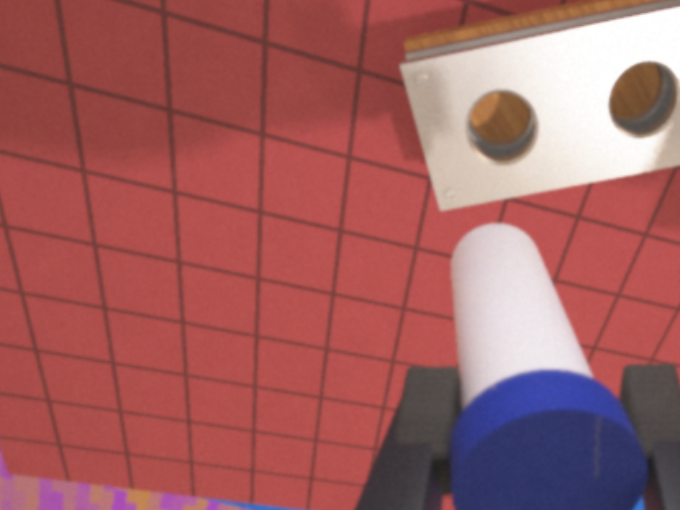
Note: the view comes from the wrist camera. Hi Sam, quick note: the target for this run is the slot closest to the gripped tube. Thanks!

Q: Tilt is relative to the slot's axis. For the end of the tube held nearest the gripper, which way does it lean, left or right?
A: right
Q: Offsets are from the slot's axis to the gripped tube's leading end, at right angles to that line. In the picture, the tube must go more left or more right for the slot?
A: More right
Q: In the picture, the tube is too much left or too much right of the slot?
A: Too much left
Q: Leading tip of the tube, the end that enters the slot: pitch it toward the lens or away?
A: Toward the lens
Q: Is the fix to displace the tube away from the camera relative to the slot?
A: No
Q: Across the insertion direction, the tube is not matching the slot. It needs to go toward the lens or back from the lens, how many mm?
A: Toward the lens, 9.6 mm.
